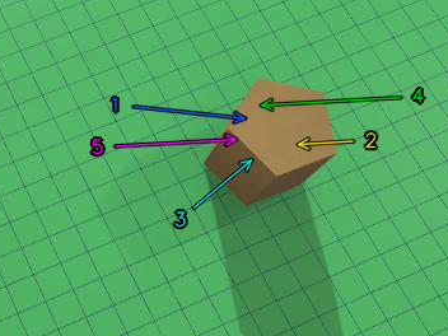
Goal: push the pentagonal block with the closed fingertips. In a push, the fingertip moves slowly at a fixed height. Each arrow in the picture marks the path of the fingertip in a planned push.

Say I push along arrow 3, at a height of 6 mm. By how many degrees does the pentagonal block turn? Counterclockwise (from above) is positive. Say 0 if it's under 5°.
0
